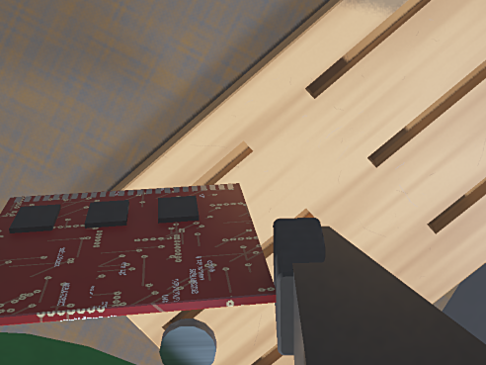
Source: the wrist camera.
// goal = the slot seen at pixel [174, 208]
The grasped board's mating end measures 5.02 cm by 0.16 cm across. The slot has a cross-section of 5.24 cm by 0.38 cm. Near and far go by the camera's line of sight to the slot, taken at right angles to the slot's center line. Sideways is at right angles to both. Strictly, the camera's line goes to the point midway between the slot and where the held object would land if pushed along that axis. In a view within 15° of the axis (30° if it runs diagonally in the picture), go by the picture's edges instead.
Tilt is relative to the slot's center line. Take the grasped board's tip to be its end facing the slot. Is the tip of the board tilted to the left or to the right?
The tip is tilted to the left.

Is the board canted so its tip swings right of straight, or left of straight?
Left

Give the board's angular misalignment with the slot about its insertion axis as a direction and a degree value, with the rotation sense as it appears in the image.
clockwise 41 deg

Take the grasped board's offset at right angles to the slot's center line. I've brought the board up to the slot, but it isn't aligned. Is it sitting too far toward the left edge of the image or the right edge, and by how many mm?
The left edge, 12.0 mm

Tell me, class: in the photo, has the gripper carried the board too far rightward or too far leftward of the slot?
It has carried it too far leftward.

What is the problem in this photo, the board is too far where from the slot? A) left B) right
A

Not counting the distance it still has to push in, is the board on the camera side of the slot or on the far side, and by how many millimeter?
On the camera side, 12.4 mm.

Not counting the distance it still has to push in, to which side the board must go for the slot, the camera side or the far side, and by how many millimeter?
To the far side, 12.4 mm.

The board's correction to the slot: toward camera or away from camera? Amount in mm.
Away from camera, 12.4 mm.

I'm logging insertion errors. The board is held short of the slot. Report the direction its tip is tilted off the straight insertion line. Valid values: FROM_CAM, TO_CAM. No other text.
FROM_CAM

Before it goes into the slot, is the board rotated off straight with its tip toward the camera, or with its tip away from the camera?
It's rotated with its tip away from the camera.

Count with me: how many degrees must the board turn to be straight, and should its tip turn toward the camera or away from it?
6 degrees, toward the camera.
